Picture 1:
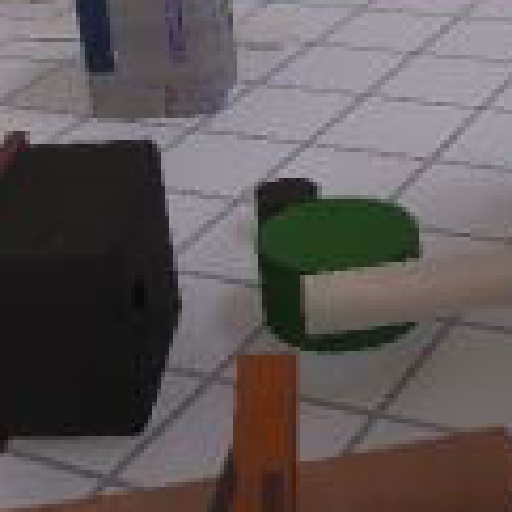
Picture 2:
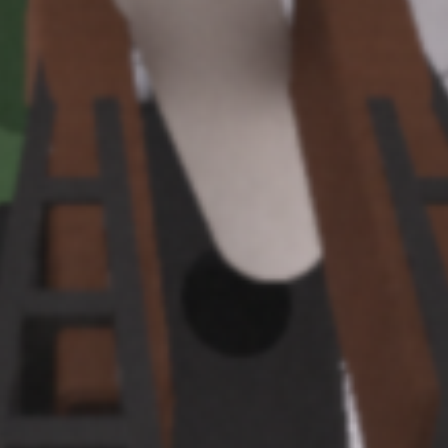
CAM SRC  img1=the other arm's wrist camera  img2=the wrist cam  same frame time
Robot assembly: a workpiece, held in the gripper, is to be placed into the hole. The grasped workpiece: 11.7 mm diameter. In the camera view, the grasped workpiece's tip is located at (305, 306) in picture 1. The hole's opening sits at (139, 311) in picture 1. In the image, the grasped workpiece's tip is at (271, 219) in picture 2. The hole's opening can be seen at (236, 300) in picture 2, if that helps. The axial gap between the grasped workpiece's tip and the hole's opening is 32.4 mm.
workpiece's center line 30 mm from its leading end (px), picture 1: (457, 283)
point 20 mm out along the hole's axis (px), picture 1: (240, 307)
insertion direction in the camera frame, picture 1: [-0.99, 0.06, 0.09]
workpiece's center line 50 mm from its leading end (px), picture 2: (217, 52)
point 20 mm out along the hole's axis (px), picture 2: (260, 257)
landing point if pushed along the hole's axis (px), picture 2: (230, 293)
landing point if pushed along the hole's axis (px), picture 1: (140, 313)
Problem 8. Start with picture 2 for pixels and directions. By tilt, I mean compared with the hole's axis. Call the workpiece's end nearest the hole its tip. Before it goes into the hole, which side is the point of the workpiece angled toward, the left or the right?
It's angled toward the right.
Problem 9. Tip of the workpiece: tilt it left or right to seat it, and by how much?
Left by 13°
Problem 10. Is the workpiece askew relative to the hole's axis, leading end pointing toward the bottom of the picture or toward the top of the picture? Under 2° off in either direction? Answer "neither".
neither
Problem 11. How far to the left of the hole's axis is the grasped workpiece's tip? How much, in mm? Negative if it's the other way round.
0.6
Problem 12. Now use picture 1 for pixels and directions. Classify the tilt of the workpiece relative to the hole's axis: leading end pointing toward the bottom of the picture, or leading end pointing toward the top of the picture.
down
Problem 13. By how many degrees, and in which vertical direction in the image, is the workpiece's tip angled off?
6° down
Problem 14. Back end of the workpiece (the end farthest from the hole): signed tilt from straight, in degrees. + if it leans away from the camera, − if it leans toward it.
11°
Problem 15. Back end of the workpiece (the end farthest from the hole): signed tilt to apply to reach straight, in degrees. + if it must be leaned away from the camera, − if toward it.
-11°
